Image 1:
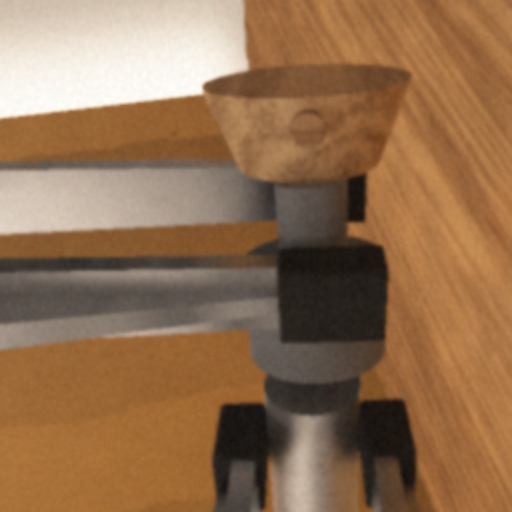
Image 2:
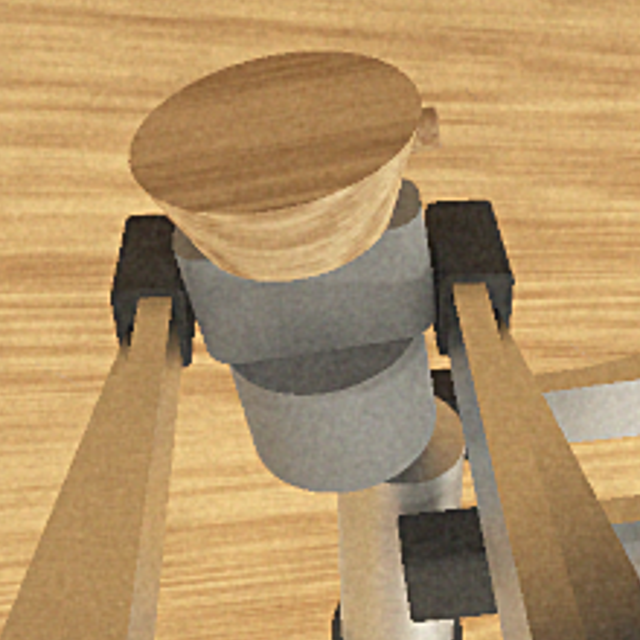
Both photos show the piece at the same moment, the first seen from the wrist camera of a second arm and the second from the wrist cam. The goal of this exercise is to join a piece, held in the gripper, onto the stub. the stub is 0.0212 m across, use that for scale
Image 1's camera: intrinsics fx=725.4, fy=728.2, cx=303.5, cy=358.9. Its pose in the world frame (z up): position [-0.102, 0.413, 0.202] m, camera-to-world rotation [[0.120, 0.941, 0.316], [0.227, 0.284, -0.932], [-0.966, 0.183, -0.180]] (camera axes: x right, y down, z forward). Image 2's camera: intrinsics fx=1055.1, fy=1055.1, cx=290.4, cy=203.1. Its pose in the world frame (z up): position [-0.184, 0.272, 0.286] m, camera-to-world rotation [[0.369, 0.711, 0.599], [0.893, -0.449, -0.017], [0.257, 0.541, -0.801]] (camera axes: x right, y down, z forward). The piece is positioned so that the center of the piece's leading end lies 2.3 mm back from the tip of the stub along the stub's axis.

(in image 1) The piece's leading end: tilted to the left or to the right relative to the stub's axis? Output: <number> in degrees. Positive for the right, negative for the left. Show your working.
Leading end at (318, 349)
50 mm back along its center line: (307, 120)
If it were straight, that would be at (313, 131)
The difference has a component of 5.3 px to the left
At about 5.31 px/mm, that's 5.3 / 5.31 = 1.0 mm
Its tail end leans asin(1.0 / 50) = 1° that way, so its leading end points to the right
Answer: 1
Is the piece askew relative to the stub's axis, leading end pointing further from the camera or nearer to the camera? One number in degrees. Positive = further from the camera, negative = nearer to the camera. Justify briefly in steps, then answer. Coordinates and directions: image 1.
If it were straight, the piece would be seen about 53° from end-on
It's seen about 61° from end-on
Its tail end leans 61 - 53 = 8° further from the camera, so its leading end points nearer to the camera
Answer: -8
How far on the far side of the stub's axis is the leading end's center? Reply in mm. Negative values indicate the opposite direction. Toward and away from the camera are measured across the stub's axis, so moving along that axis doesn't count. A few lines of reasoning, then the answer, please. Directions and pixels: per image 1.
Image 1: leading end at (318, 349), stub at (312, 383)
Image 2: leading end at (343, 419), stub at (400, 434)
Let g be the gap along the axis, d the offset away from image 1's camera, and s the offset to the right in image 1
s ≈ 1.5 mm
In image 1 it looks 7.6 mm out along the axis: 0.77 g + 0.64 d = 7.6
In image 2 it looks -9.3 mm across the axis (right is positive): -0.99 d - 0.1 s = -9.3
Solving: g = 2.2 mm, d = 9.2 mm
Answer: 9.2
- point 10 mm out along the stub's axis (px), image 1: (311, 346)
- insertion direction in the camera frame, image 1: [0.03, 0.79, 0.61]
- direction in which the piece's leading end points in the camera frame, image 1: [0.05, 0.87, 0.49]
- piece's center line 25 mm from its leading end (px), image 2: (316, 305)
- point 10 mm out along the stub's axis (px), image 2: (400, 389)
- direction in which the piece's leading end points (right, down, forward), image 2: [0.19, 0.80, 0.57]
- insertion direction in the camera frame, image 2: [0.05, 0.82, 0.56]
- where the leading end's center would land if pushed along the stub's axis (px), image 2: (343, 429)
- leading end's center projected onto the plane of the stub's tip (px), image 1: (318, 357)
